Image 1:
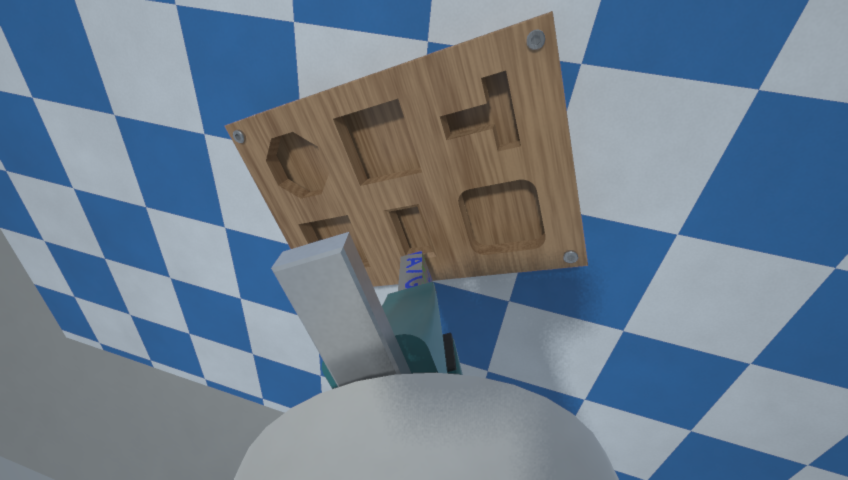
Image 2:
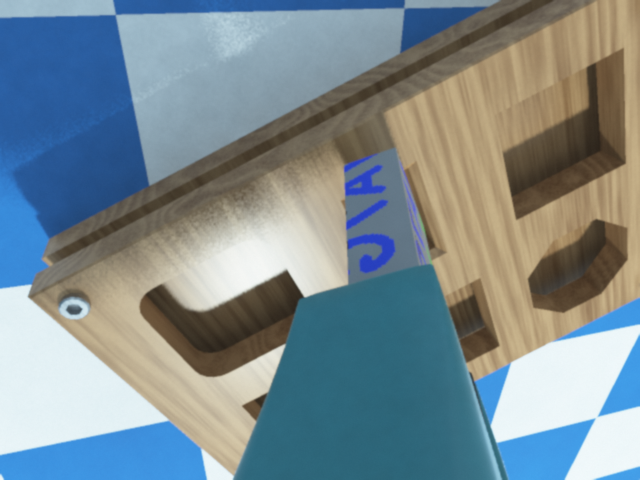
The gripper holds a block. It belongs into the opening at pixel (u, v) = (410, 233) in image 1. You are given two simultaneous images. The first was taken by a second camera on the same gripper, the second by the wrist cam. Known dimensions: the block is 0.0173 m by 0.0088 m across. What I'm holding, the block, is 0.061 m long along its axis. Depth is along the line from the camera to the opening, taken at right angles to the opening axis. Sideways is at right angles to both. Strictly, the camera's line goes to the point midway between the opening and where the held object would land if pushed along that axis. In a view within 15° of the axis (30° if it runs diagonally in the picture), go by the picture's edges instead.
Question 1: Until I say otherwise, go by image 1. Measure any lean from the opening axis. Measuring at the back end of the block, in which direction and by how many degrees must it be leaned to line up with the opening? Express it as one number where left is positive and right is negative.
+12°
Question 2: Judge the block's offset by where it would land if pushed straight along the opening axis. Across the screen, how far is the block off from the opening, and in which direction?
10 mm to the right
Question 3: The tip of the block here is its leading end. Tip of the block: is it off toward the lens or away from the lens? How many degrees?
Away from the lens, 13°
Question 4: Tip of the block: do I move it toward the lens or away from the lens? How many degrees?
Toward the lens, 13°
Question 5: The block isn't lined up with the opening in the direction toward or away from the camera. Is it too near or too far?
Too far
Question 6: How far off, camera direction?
9 mm too far from the camera.
